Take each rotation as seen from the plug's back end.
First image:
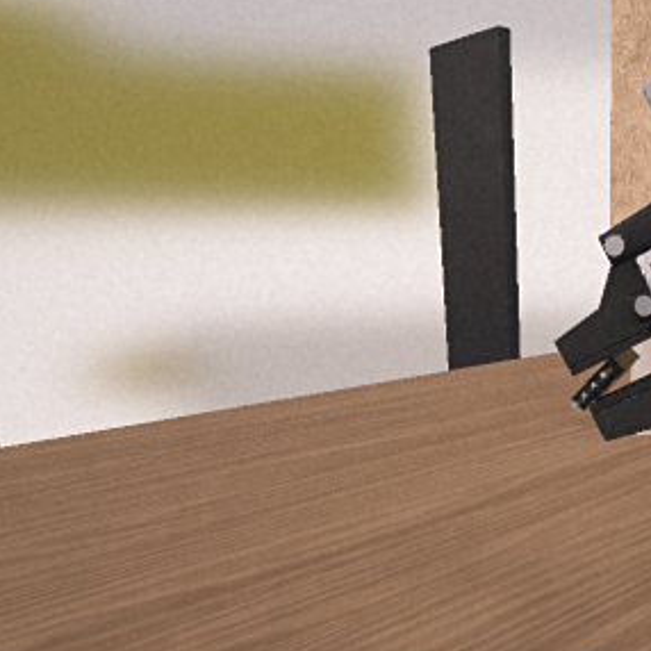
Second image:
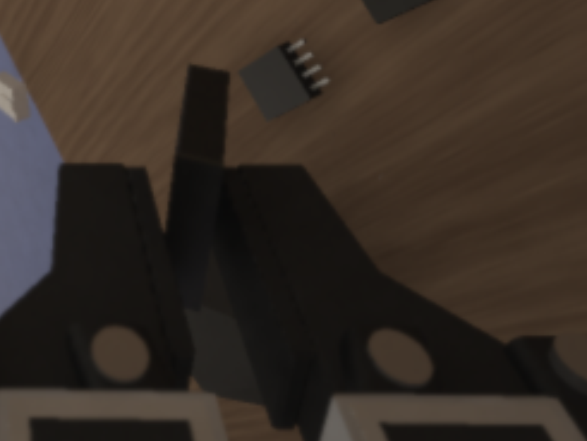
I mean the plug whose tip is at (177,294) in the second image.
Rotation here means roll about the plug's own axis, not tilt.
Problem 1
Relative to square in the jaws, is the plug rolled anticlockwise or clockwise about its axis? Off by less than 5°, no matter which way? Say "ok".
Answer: Clockwise
